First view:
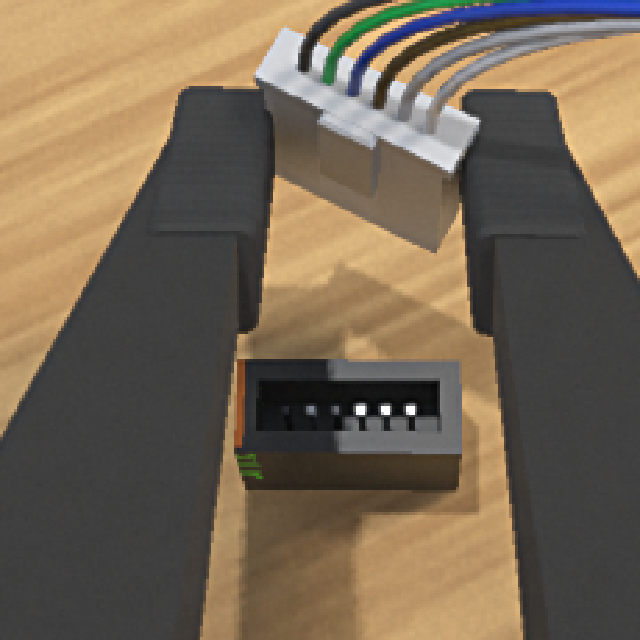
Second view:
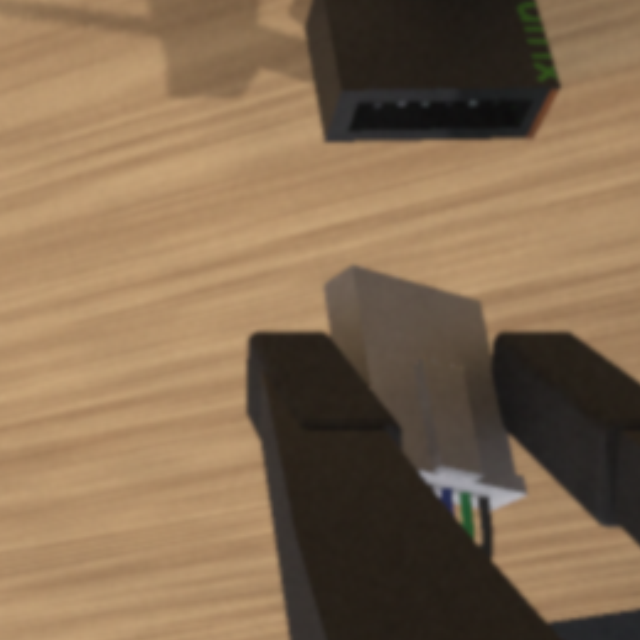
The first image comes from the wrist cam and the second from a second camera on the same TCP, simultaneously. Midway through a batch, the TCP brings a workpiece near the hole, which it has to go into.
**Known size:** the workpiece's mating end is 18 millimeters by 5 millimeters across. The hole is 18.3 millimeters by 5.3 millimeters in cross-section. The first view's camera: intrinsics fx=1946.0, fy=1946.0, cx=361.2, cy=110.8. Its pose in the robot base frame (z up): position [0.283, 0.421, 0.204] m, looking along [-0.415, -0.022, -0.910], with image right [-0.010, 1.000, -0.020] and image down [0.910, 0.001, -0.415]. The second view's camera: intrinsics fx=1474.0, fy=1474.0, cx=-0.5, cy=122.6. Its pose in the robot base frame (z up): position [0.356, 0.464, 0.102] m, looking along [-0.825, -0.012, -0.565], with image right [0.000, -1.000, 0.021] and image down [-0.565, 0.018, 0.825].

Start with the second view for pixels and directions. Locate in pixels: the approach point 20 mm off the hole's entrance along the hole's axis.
[479, 285]

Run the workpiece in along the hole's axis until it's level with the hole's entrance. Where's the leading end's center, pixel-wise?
[385, 206]

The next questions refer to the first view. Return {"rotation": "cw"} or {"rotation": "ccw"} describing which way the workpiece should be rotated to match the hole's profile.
{"rotation": "ccw"}

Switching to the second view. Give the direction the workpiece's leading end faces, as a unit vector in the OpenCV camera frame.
[0.00, -0.82, 0.57]

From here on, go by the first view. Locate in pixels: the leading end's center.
[365, 194]

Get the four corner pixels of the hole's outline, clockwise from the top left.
[257, 379], [440, 380], [440, 432], [255, 431]

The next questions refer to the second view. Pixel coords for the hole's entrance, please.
[439, 115]

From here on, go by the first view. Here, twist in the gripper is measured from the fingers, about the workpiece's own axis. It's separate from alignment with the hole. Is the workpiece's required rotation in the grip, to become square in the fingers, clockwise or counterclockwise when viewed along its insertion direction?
Counterclockwise

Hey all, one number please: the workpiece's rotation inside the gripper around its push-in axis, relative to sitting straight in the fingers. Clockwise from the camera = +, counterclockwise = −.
27°

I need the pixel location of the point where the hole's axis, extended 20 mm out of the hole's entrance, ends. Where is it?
[342, 344]

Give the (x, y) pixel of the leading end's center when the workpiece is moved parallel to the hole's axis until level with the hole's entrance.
[367, 233]

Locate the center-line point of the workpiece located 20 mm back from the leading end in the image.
[366, 109]

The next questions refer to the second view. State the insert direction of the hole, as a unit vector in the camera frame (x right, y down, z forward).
[-0.02, -0.82, 0.57]

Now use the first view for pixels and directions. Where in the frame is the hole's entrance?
[348, 405]

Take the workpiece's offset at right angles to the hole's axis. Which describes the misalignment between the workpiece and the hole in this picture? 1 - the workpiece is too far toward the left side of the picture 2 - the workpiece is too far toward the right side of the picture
2

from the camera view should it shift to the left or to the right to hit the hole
to the left

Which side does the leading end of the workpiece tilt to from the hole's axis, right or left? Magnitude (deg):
left, 1°

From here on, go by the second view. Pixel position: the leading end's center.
[402, 290]

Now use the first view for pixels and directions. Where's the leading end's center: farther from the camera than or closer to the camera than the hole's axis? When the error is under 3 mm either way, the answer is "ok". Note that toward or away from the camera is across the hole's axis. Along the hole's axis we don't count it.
farther

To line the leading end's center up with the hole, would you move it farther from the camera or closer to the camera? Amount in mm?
closer, 18 mm

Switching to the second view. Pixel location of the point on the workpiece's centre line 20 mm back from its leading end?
[432, 463]
